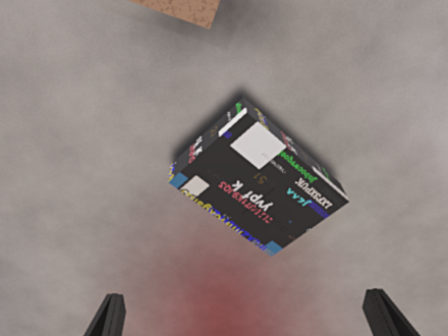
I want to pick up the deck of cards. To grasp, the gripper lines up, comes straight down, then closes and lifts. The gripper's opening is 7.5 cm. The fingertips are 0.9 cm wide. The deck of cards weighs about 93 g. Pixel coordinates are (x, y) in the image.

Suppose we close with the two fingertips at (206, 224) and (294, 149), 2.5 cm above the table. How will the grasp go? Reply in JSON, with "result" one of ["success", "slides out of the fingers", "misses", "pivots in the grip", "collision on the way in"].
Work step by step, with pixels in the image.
Way in: clear.
Between the pads: nothing. They close 0.6 cm short of it.
Answer: {"result": "misses"}
